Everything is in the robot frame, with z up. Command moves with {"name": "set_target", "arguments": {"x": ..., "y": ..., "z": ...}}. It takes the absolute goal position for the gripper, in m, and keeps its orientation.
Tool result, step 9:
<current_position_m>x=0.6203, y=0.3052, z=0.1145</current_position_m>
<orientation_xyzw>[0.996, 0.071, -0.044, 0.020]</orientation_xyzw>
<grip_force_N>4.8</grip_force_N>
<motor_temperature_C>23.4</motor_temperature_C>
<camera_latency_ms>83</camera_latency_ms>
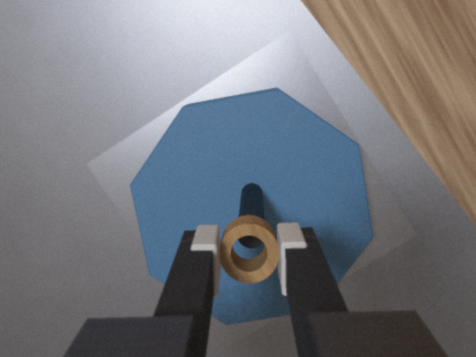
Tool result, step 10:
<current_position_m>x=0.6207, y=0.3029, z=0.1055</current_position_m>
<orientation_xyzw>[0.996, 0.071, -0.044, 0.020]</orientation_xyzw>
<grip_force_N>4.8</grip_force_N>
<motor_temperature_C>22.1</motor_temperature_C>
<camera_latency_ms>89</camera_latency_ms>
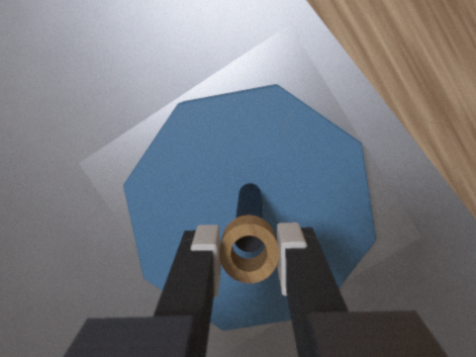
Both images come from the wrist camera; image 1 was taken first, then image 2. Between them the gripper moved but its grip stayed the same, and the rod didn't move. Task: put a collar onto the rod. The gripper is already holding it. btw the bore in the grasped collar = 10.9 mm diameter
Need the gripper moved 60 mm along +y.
{"name": "set_target", "arguments": {"x": 0.6207, "y": 0.3629, "z": 0.1055}}
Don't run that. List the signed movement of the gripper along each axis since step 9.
x=0.0004, y=-0.0023, z=-0.0090
